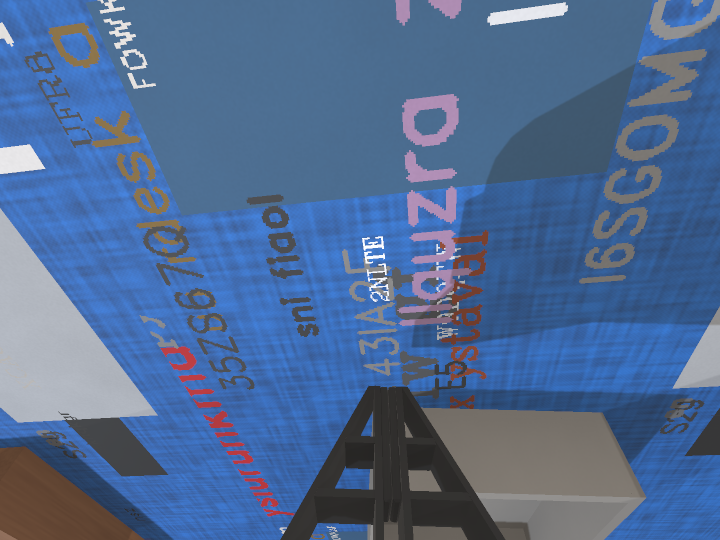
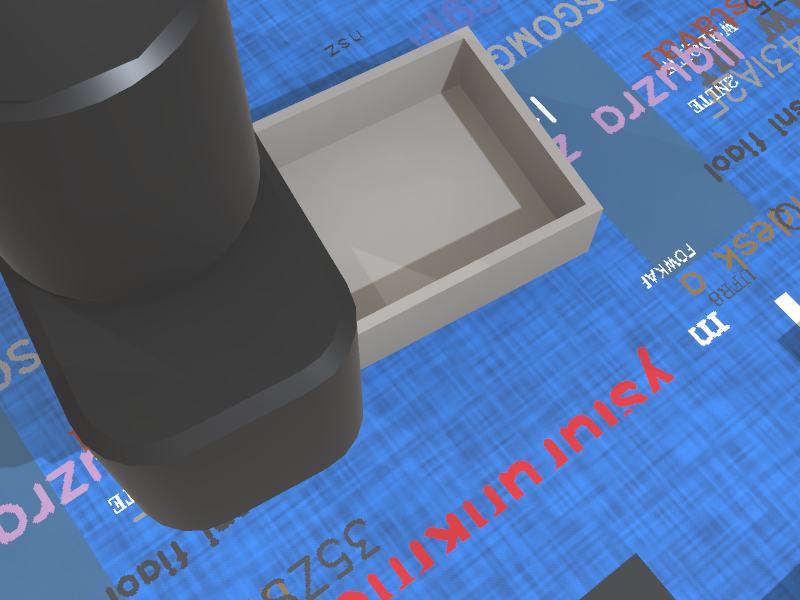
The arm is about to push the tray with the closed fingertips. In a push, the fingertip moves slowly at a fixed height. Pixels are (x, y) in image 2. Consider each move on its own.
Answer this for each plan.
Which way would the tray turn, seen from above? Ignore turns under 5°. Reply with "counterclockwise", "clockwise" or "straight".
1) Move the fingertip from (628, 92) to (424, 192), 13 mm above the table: straight
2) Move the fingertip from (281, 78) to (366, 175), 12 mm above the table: straight
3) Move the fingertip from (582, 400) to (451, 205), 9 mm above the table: counterclockwise
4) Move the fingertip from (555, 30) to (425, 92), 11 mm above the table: counterclockwise
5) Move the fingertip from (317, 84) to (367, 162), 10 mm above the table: straight
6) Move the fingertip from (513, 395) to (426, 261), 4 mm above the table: straight
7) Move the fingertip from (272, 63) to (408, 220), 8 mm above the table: straight
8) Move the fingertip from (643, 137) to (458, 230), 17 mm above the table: clockwise
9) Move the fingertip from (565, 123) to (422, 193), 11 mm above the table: straight
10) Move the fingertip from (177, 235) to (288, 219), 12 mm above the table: straight
